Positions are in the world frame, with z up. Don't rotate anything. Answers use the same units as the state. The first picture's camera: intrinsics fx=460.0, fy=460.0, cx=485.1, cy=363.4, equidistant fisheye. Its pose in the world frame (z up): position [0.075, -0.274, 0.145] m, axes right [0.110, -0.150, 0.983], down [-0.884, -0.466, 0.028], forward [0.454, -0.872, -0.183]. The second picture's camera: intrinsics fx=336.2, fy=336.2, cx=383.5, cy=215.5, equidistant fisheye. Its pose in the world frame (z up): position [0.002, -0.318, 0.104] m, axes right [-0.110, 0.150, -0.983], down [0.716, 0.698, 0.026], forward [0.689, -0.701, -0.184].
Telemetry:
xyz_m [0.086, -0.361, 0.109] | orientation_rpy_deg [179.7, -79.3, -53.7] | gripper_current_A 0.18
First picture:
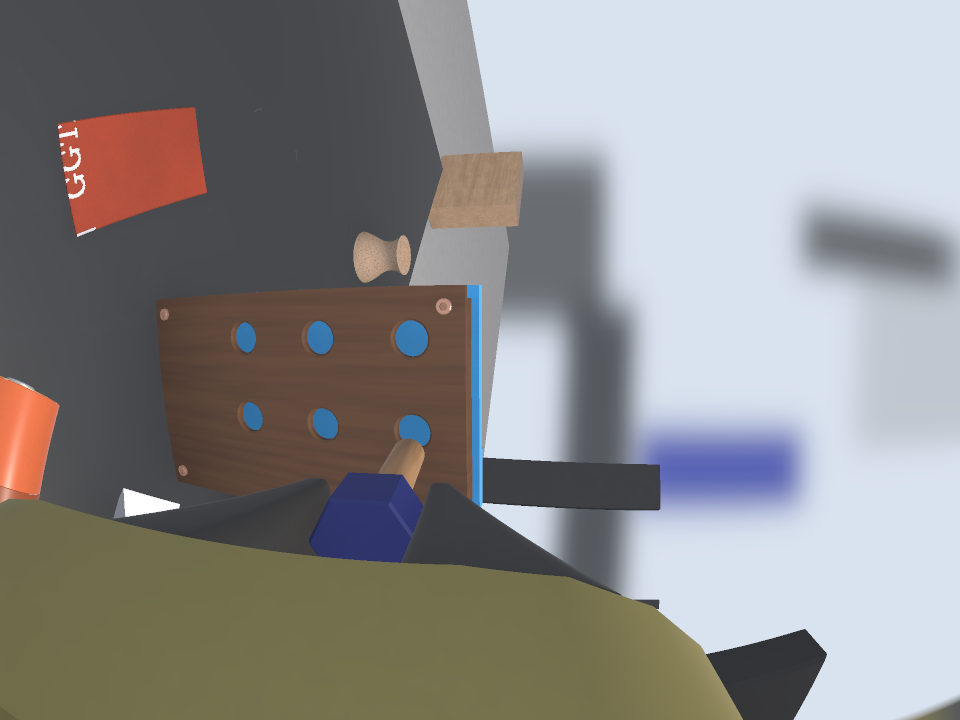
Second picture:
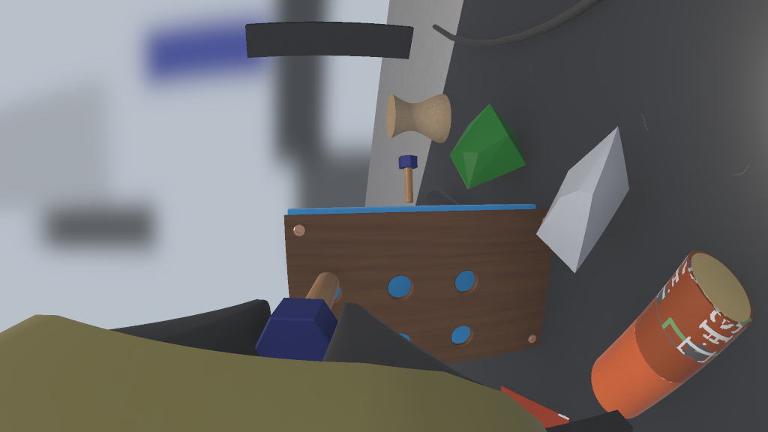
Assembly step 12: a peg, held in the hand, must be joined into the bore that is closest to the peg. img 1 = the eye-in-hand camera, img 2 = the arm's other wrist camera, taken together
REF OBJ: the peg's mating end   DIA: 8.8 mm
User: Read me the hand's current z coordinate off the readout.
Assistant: 0.109 m
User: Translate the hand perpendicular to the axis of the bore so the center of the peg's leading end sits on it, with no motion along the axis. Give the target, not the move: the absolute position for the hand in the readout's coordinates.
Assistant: [0.090, -0.358, 0.109]
